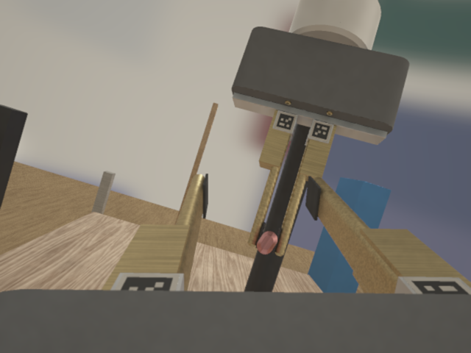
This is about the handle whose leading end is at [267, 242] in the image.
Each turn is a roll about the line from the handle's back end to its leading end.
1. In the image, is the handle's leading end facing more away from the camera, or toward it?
Toward

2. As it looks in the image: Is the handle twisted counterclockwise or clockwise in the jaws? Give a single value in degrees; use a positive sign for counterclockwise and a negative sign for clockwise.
-16.8

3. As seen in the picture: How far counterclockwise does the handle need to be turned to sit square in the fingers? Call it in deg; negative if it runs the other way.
+16.8

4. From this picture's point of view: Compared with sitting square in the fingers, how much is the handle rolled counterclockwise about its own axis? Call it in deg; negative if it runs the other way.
-16.8
